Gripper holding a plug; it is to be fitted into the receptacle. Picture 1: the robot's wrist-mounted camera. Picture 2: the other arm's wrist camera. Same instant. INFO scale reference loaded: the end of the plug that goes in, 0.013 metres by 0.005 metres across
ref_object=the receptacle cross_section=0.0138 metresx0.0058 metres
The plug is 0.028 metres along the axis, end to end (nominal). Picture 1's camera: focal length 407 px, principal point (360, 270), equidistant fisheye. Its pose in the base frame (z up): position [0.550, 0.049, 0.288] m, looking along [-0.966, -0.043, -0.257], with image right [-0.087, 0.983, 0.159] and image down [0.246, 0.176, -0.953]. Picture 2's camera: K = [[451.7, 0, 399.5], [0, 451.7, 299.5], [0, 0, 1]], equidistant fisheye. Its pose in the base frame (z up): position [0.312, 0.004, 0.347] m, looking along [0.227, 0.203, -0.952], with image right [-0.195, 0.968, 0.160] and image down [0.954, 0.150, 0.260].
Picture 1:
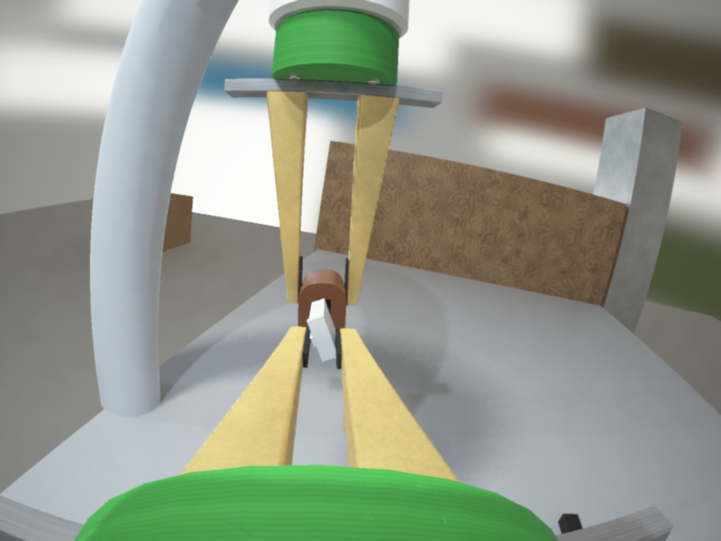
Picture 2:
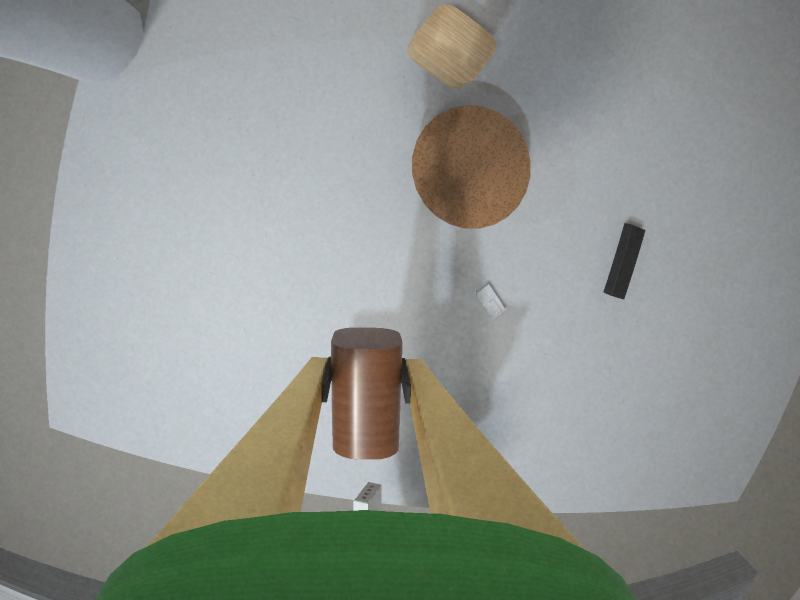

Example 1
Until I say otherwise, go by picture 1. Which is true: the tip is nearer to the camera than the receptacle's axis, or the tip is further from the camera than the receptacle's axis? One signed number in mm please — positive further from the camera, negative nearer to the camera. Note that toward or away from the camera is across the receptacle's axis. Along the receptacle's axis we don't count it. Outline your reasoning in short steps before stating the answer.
Picture 1: tip at (323, 315), receptacle at (323, 314)
Picture 2: tip at (368, 491), receptacle at (368, 438)
Let g be the gap along the axis, d the offset away from picture 1's camera, and s the offset to the right in picture 1
s ≈ 0.0 mm
In picture 1 it looks 0.5 mm out along the axis: 0.28 g + 0.96 d = 0.5
In picture 2 it looks 17.9 mm out along the axis: 0.89 g - 0.45 d = 17.9
Solving: g = 17.8 mm, d = -4.7 mm
Answer: -4.7
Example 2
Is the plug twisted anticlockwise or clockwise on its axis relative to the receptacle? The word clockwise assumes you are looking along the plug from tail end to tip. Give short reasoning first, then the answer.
Across its tip, its midline runs from (317, 318) to (329, 313)
Matched to the receptacle, that would run from (317, 315) to (330, 316)
So it's rolled about 21° anticlockwise
Answer: anticlockwise
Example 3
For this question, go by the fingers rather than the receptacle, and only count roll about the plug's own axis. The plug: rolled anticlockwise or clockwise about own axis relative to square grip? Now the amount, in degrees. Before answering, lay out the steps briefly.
Across its tip, its midline runs from (317, 318) to (329, 313)
Square in the fingers, that would run from (317, 315) to (330, 316)
So it's rolled about 21° anticlockwise
Answer: 21° anticlockwise
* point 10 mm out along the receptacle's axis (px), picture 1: (323, 321)
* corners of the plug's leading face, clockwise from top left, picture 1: (311, 302), (324, 298), (335, 329), (323, 333)
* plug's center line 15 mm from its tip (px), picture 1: (323, 327)
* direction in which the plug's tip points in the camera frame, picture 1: [-0.08, -0.16, 0.98]
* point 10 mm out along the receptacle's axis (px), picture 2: (367, 465)
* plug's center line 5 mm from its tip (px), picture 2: (367, 504)
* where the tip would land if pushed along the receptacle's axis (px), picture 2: (368, 445)
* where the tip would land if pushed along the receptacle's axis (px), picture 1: (324, 304)
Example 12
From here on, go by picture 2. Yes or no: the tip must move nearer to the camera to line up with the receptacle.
no
